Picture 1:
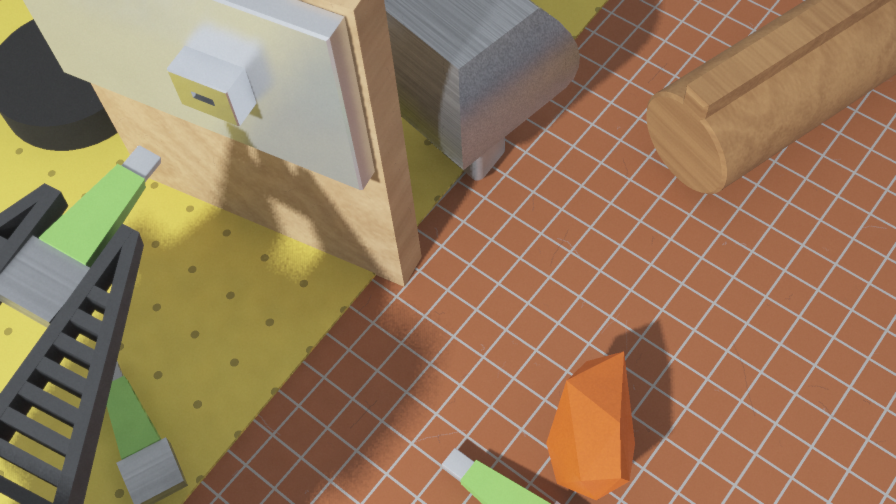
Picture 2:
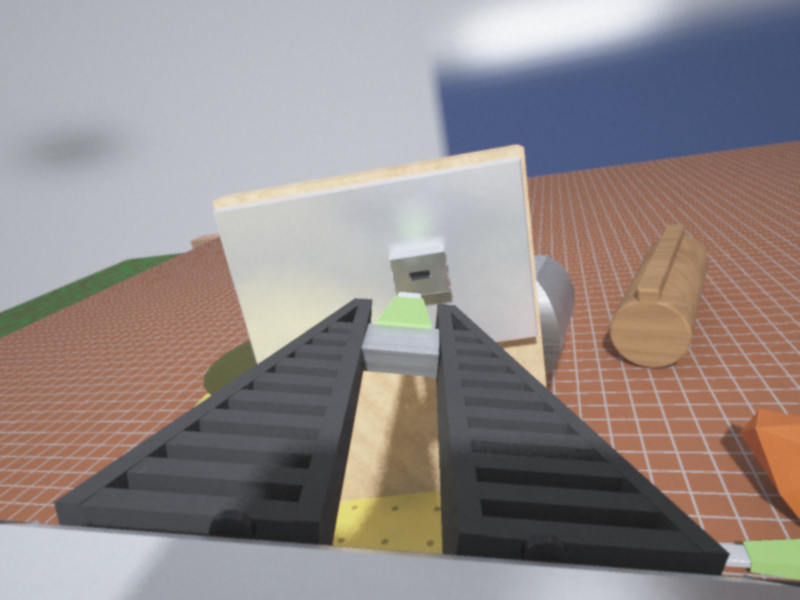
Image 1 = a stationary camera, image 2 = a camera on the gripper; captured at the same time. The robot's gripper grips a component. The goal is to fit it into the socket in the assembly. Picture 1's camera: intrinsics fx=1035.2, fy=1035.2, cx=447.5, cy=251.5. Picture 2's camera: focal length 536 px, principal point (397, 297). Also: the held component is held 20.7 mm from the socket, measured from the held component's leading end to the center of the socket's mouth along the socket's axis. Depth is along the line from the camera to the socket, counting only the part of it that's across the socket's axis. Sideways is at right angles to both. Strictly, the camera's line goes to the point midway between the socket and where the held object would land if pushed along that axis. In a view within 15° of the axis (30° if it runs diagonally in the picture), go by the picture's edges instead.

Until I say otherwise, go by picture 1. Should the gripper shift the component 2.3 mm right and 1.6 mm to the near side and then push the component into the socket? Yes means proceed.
No. Swing the component's tail end 2 degrees right and 3 degrees to the far side, pivoting on its tip. Turn it 14 degrees counterclockwise, as seen from its tail end. Then make that move, and slide it straight in.
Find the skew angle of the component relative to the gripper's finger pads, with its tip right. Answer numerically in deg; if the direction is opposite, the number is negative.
2
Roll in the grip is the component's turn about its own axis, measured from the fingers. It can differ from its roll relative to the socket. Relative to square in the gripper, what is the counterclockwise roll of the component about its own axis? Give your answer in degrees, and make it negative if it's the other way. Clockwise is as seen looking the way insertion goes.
0
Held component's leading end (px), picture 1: (150, 153)
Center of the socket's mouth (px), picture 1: (203, 98)
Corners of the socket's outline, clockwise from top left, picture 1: (190, 91), (212, 99), (215, 106), (193, 98)
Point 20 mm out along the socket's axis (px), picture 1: (160, 155)
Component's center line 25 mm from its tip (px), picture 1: (90, 225)
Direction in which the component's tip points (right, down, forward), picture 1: [0.45, -0.75, 0.48]
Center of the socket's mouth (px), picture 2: (419, 275)
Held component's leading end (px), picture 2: (409, 297)
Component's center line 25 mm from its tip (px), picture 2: (405, 323)
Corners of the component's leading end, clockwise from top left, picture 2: (398, 291), (421, 293), (420, 302), (398, 300)
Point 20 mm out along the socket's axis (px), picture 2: (418, 295)
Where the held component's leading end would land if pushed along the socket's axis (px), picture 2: (411, 276)
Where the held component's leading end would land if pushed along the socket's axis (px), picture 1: (194, 95)
